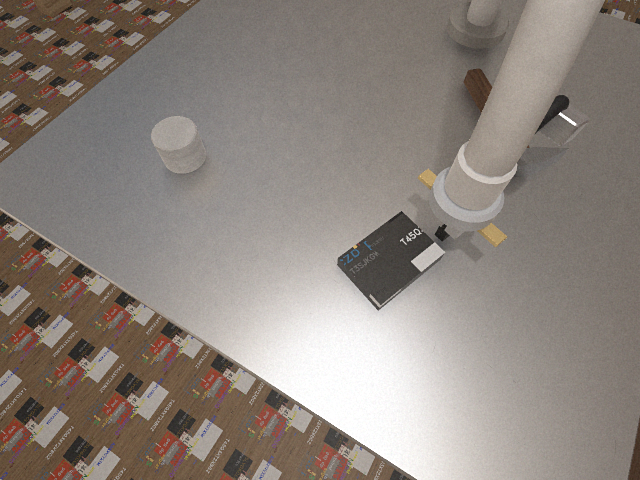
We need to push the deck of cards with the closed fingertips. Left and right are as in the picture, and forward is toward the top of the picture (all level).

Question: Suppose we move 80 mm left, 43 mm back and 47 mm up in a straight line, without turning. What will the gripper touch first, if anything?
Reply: The deck of cards
